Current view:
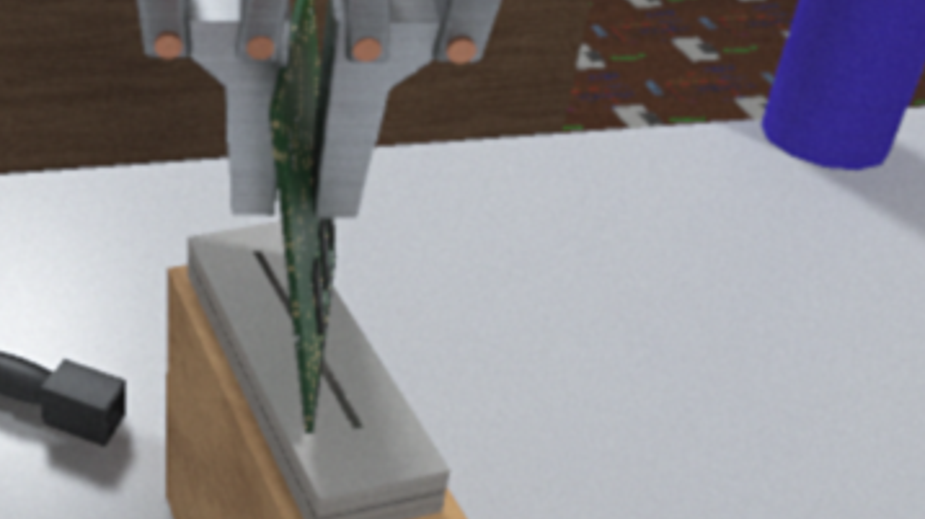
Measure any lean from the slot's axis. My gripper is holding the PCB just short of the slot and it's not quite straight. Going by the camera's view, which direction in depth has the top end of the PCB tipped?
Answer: Away from the camera

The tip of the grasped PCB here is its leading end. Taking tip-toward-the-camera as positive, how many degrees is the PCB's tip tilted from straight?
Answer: 1.9 degrees

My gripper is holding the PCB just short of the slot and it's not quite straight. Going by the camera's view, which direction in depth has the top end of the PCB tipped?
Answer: Away from the camera

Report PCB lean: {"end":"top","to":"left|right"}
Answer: {"end":"top","to":"left"}

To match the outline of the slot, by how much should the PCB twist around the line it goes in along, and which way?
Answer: Anticlockwise, 27.6°.

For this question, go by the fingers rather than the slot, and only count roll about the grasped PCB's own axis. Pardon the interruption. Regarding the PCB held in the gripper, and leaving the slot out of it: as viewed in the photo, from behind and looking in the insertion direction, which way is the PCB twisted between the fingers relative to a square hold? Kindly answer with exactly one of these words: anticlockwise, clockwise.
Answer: clockwise

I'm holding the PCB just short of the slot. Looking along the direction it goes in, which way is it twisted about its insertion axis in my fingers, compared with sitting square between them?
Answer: Clockwise

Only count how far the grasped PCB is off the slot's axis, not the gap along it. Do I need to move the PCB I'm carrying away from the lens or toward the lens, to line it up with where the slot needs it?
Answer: I need to move it away from the lens.

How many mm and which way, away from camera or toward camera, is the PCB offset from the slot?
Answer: 3.8 mm toward the camera.

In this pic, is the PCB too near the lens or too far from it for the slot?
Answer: Too near

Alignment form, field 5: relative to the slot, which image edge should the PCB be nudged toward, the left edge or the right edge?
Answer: Left edge

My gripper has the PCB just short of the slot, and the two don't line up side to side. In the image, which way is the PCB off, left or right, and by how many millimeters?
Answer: Right, 4.0 mm
